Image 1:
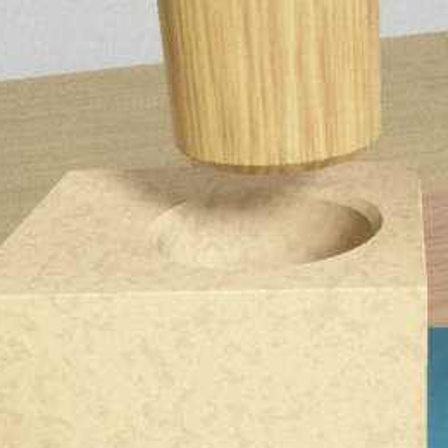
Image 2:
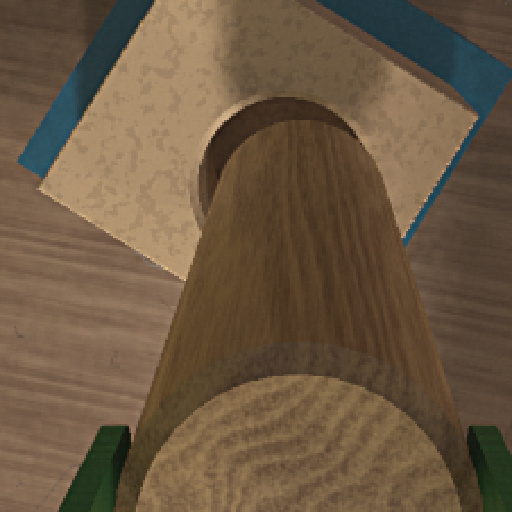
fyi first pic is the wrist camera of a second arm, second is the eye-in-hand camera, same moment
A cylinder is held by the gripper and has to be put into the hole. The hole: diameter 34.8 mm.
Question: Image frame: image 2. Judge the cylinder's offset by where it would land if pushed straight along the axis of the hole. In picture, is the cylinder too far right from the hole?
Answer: Yes

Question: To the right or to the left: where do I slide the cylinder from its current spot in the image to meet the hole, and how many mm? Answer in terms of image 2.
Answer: To the left, 3 mm

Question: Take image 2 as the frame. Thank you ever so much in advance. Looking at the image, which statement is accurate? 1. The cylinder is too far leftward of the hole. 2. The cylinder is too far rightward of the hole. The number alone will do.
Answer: 2
